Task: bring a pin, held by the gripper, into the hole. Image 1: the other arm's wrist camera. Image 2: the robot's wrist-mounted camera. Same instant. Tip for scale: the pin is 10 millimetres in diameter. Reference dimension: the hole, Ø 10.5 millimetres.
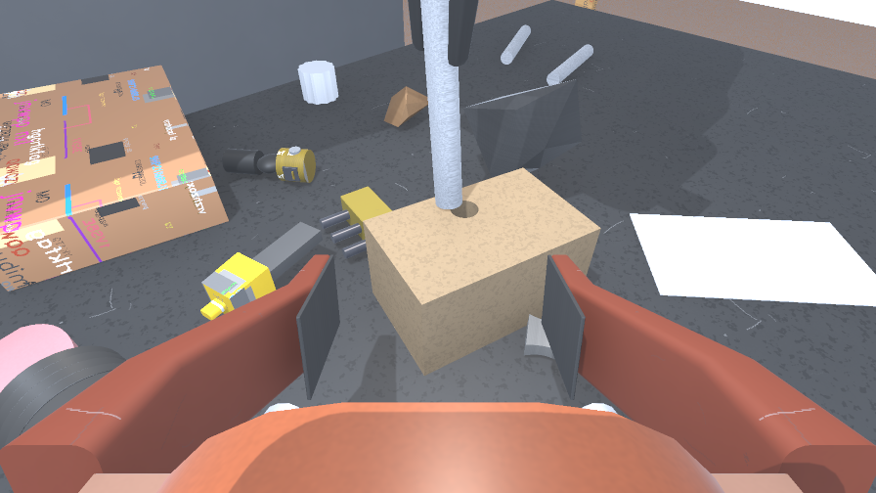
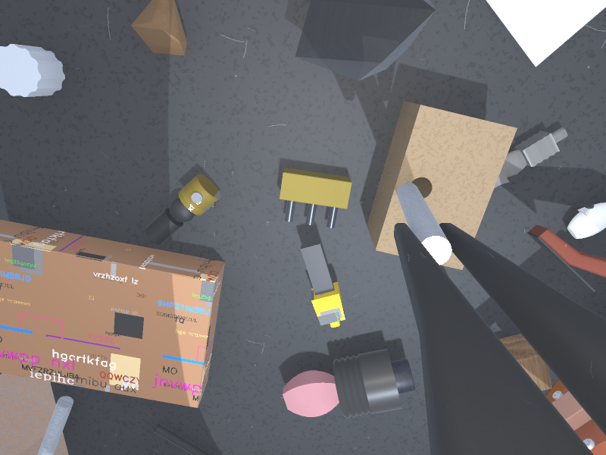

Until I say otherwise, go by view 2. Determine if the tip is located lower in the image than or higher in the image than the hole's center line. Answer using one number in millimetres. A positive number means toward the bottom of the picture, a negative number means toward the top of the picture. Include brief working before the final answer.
Tip at [407, 192], hole at [420, 188]
Gap along the axis ≈ 0.9 mm
Pushed straight in, it lands at [407, 192]
Its miss has a component of 4.3 px toward the bottom of the picture
Scale that way ≈ 2.07 px/mm
Offset = 4.3 / 2.07 = 2.1 mm
=> 2.1

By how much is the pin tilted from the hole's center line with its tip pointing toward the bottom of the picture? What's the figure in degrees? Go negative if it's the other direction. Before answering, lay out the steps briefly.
Tip at [407, 192]
50 mm back along its center line: [424, 227]
If it were straight, that would be at [436, 227]
The difference has a component of 0.3 px toward the bottom of the picture
At about 2.64 px/mm, that's 0.3 / 2.64 = 0.1 mm
Its tail end leans asin(0.1 / 50) = 0° that way
=> 0

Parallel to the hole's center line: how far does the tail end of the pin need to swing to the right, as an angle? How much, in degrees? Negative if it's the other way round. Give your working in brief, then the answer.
Tip at [407, 192]
50 mm back along its center line: [424, 227]
If it were straight, that would be at [436, 227]
The difference has a component of 12.0 px to the left
At about 2.8 px/mm, that's 12.0 / 2.8 = 4.3 mm
Its tail end leans asin(4.3 / 50) = 5° that way, so its tip points to the right
=> 5
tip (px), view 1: [448, 201]
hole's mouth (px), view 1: [464, 209]
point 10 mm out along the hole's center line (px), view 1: [465, 186]
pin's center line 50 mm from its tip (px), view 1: [441, 64]
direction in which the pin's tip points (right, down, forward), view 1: [0.05, 0.78, 0.62]
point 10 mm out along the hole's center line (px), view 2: [426, 193]
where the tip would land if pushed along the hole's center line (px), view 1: [448, 203]

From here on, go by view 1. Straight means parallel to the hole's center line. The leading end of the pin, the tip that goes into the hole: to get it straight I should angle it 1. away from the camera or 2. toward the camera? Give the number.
1

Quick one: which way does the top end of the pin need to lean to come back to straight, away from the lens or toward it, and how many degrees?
Toward the lens, 3°

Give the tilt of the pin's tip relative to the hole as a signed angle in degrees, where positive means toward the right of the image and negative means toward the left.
+4°
